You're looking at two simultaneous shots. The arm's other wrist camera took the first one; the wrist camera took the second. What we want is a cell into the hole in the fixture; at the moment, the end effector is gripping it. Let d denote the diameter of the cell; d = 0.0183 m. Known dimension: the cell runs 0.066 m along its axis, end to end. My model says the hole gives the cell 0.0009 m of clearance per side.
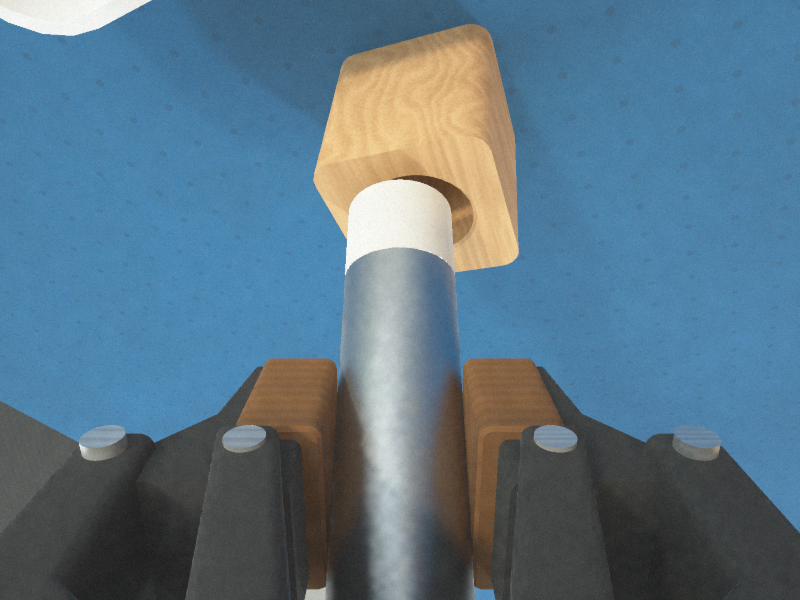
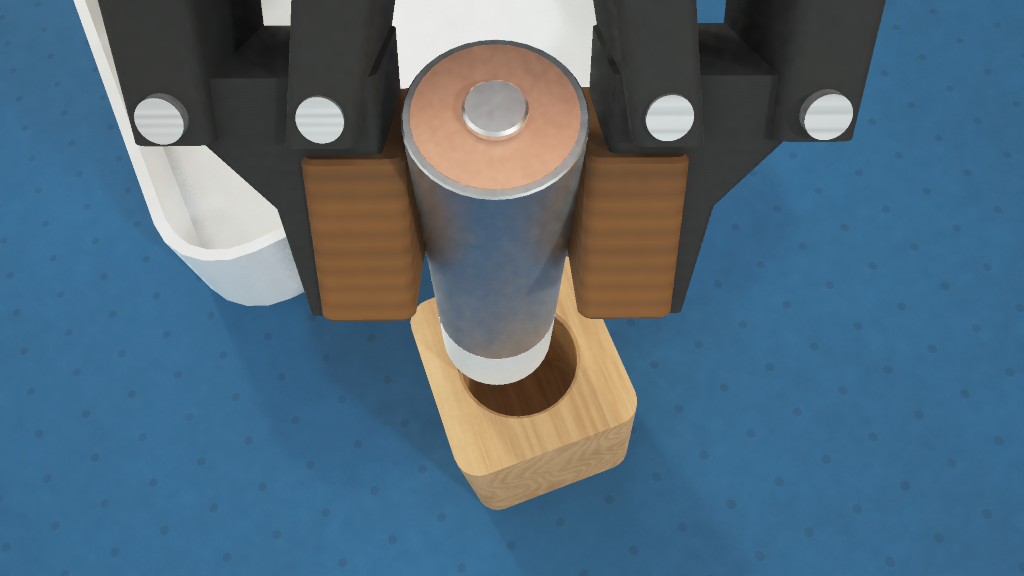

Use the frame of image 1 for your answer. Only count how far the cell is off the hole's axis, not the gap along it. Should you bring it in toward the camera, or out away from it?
Out away from it

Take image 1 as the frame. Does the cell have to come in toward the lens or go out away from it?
out

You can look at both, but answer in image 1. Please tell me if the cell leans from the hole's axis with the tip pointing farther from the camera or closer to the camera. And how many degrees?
Closer, 2°

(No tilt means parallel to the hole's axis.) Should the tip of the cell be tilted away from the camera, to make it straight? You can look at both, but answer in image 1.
Yes

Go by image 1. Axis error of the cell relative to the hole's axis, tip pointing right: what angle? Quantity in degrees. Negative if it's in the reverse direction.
-5

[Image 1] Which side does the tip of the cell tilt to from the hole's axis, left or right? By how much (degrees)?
Left, 5°
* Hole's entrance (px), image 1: (419, 218)
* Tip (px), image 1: (400, 214)
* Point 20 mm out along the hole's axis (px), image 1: (410, 304)
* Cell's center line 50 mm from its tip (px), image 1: (400, 496)
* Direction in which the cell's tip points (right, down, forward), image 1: [0.00, -0.83, 0.55]
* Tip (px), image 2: (497, 333)
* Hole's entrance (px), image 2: (518, 358)
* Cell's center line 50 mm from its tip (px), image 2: (495, 190)
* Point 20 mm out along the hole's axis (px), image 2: (509, 313)
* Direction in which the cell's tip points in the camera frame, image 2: [-0.01, 0.37, 0.93]
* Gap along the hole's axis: 2.9 mm
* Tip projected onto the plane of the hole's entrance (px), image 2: (498, 339)
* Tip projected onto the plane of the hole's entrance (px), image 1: (401, 203)
